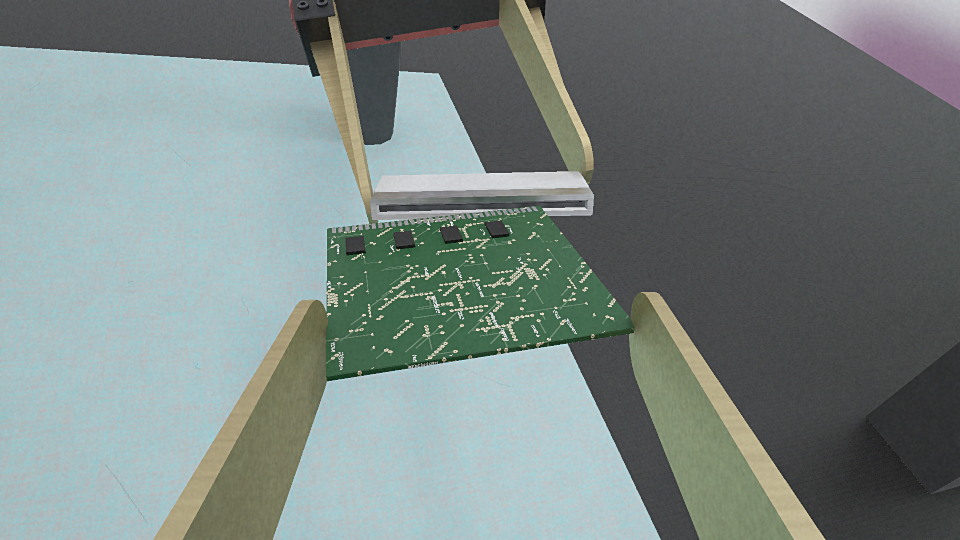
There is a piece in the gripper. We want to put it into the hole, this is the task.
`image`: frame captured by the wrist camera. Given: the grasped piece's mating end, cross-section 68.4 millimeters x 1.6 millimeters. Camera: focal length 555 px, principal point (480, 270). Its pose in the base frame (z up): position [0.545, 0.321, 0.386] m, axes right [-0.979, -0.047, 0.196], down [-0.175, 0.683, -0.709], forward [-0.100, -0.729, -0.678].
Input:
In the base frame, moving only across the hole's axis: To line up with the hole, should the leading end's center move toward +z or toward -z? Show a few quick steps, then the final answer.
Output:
Move to the right ≈ 14.3 mm, along [-0.99, -0.04, 0.13]
Move away from the viewer ≈ -1.5 mm, along [-0.14, 0.29, -0.95]
z: 14.3 × 0.13 + -1.5 × -0.95 = 3.3 mm
Answer: +z
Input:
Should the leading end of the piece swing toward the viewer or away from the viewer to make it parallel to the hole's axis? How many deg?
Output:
Away, 3°
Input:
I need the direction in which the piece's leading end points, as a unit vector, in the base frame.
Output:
[0.22, -0.94, -0.26]
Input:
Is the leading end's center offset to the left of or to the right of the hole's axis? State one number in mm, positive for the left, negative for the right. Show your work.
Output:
Leading end at (437, 218), hole at (482, 207)
Gap along the axis ≈ 9.1 mm
Pushed straight in, it lands at (439, 208)
Its miss has a component of 43.0 px to the left
Scale that way ≈ 3.0 px/mm
Offset = 43.0 / 3.0 = 14.3 mm
Answer: 14.3
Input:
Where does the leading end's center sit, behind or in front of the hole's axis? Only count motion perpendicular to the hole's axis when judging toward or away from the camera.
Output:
Behind
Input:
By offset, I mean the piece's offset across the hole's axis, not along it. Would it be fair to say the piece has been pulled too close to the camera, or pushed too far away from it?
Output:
pushed
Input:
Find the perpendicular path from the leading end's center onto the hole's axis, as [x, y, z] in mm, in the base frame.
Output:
[-14.0, -1.0, 3.2]
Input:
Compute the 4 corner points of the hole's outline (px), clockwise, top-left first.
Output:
(380, 206), (583, 201), (582, 208), (381, 212)
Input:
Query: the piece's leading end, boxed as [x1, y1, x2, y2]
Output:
[331, 205, 535, 232]
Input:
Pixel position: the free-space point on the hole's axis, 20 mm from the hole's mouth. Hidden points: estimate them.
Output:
(483, 229)
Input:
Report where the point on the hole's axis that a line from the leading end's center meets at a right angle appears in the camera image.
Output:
(482, 216)
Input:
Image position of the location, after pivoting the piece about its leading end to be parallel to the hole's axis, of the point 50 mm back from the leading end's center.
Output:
(425, 294)
